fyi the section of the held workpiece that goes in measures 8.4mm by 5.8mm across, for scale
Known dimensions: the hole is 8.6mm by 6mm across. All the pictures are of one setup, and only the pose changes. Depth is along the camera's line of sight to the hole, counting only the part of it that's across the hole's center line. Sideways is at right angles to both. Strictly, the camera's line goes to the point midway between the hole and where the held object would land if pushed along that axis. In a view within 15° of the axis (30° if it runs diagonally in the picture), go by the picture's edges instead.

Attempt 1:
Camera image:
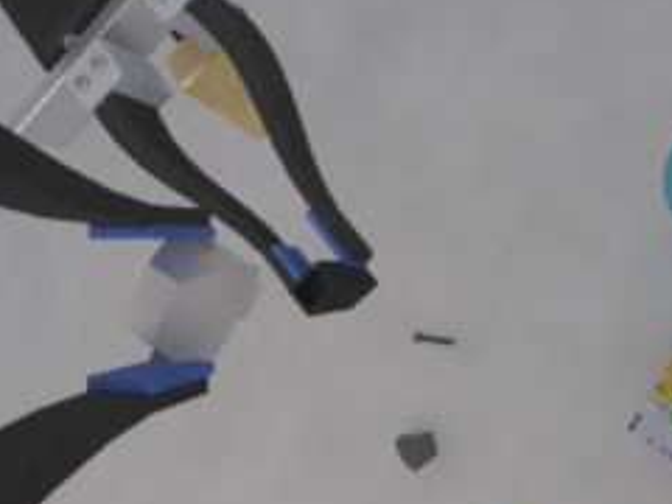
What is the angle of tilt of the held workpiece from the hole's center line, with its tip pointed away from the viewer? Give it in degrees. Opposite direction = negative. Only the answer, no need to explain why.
0.0
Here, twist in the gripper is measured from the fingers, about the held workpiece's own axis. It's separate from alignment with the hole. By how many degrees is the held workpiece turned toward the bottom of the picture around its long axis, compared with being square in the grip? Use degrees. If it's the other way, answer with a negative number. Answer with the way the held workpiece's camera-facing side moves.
27.6
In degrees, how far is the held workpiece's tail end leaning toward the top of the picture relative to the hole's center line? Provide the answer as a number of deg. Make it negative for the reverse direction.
0.0

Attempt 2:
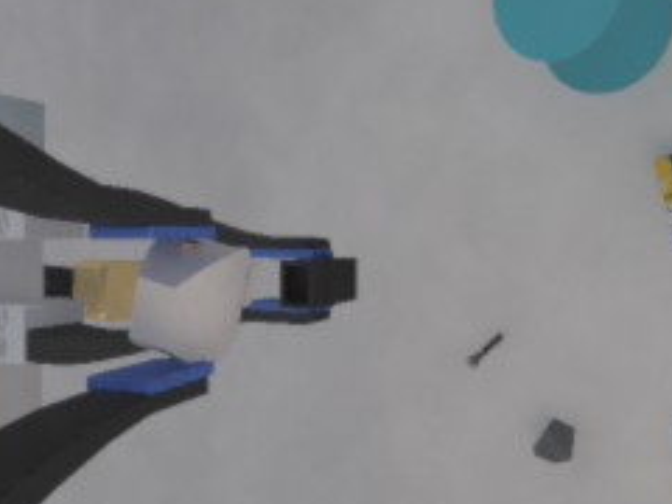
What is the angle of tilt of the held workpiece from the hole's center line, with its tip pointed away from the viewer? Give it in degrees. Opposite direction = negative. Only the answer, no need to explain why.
-1.2
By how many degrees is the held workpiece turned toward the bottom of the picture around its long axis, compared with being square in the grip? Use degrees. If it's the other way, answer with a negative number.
14.8
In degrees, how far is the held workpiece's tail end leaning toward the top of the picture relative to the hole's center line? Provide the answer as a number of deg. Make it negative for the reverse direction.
-7.1
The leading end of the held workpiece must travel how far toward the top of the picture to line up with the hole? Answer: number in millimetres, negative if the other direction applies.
-2.6

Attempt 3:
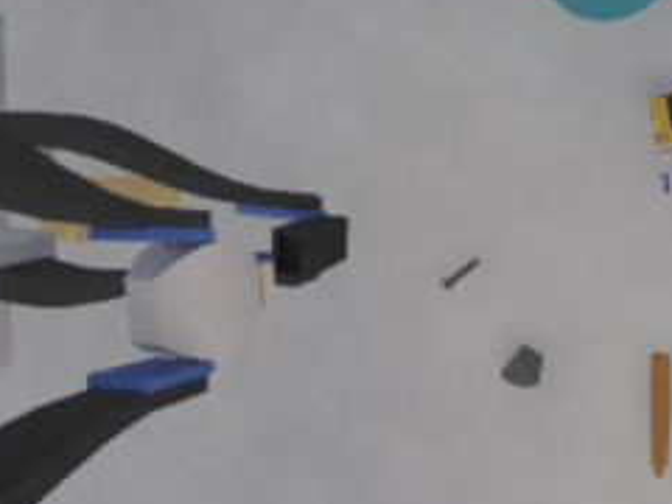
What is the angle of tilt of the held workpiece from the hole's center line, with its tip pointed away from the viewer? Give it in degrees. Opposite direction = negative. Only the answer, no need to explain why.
-14.2
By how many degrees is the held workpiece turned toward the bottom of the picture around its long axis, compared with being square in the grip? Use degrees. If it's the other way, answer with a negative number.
0.0
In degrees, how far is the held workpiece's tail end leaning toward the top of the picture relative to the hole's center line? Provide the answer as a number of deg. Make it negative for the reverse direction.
7.7
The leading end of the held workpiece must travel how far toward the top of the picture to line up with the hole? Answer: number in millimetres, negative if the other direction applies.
2.9

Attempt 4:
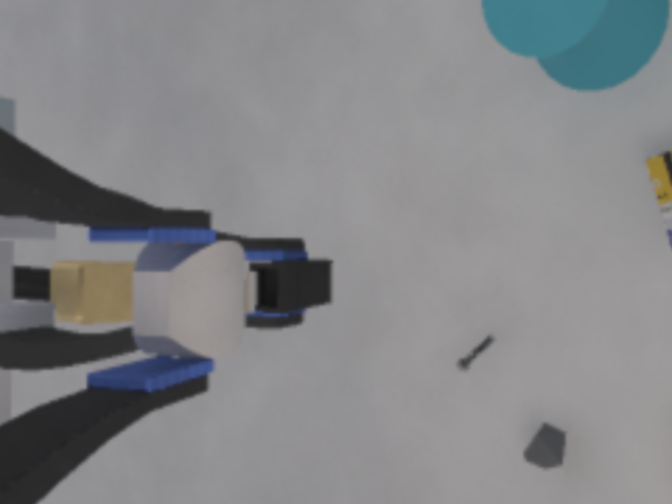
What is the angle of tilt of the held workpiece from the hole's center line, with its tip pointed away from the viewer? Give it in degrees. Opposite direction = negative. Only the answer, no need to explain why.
0.0
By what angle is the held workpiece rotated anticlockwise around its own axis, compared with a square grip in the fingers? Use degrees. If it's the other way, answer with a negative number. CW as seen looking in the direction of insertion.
0.0
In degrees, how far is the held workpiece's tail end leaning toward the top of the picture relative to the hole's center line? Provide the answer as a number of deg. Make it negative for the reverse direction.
0.0
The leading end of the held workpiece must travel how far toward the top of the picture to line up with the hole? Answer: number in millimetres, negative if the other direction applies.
0.0

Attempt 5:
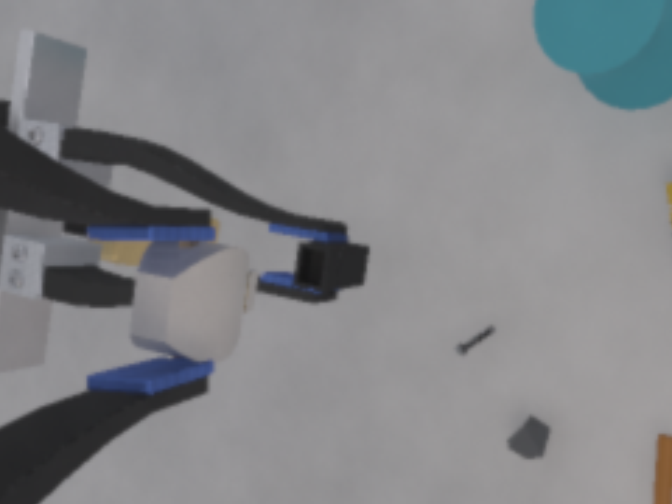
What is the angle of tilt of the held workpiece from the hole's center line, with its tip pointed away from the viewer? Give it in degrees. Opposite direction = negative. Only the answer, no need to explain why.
-0.6
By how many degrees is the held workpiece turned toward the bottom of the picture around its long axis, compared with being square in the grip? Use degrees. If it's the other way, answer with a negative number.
8.5
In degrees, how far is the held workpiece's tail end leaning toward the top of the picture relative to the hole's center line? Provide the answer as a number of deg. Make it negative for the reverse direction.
-2.0
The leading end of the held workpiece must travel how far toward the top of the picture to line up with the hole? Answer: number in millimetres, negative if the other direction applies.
3.1
